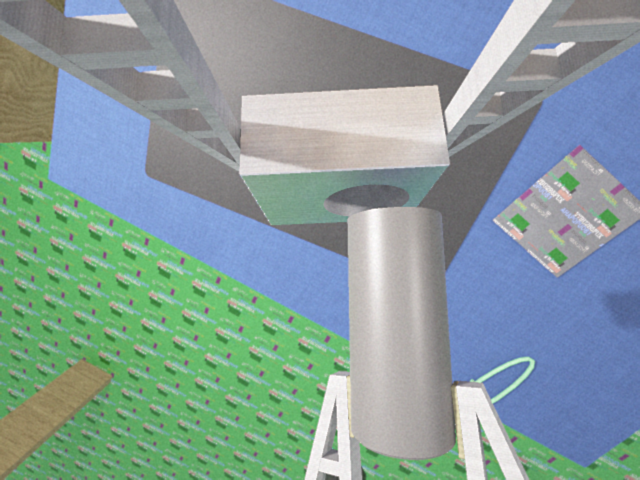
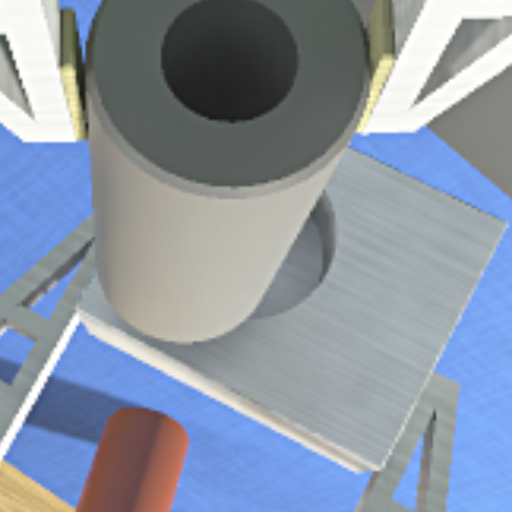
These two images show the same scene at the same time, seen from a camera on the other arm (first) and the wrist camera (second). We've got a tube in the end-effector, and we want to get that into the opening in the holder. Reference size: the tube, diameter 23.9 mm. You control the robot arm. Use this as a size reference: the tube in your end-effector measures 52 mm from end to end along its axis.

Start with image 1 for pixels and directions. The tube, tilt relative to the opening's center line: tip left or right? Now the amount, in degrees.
Right, 3.2°
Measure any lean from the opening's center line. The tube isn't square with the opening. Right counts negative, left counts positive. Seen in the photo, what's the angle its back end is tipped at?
3.2°
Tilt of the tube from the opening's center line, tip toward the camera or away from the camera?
Toward
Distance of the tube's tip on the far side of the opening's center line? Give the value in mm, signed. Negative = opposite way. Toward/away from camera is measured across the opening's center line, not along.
-8
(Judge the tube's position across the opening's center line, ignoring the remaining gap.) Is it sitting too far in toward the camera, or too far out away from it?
Too far in toward the camera
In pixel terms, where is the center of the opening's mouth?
[365, 202]
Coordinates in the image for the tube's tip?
[393, 218]
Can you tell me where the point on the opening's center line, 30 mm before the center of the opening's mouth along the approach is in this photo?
[373, 304]
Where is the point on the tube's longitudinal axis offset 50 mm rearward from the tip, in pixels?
[401, 423]
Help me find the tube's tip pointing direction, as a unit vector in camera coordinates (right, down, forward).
[0.00, -0.99, 0.15]
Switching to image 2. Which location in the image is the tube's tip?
[183, 256]
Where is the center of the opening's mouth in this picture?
[247, 232]
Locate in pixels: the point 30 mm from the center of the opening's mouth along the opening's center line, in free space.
[262, 162]
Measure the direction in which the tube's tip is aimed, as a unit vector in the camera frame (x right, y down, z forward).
[-0.01, 0.18, 0.98]
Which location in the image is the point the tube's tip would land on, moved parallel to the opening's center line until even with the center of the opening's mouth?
[184, 270]
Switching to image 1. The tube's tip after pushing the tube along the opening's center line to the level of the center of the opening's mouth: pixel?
[390, 189]
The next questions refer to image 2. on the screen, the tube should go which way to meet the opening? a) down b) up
b
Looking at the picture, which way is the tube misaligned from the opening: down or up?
Down
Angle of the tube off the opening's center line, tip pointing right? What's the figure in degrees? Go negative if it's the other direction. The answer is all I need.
-4.7
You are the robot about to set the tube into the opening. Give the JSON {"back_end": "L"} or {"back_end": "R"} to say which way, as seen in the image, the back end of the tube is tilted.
{"back_end": "R"}
